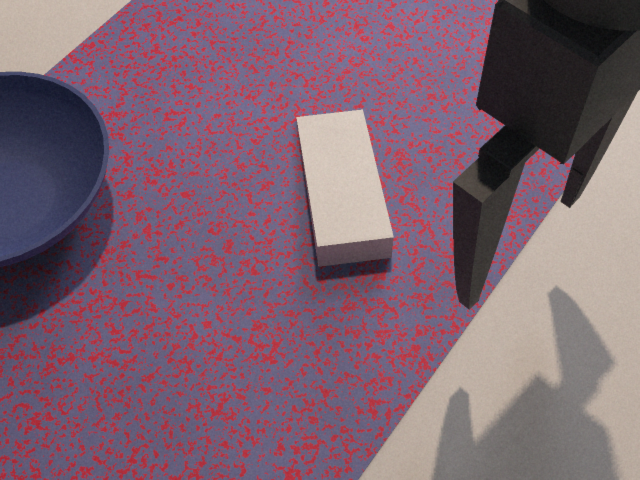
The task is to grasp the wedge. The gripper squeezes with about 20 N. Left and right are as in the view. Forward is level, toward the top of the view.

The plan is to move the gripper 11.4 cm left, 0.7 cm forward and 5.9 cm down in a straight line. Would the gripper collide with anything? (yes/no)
yes
